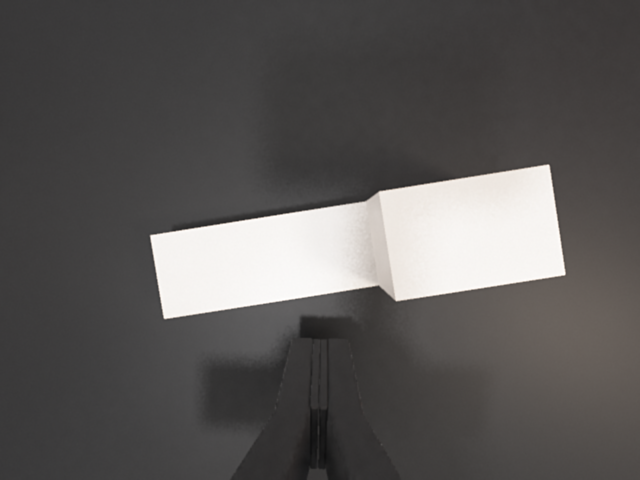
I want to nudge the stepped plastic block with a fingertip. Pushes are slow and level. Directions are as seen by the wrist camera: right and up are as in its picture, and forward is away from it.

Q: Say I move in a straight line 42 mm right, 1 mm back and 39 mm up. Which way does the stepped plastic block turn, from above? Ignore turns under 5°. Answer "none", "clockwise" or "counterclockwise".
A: counterclockwise

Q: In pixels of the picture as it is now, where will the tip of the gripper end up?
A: [453, 244]

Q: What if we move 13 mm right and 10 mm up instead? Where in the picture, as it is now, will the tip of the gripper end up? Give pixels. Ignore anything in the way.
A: [360, 334]
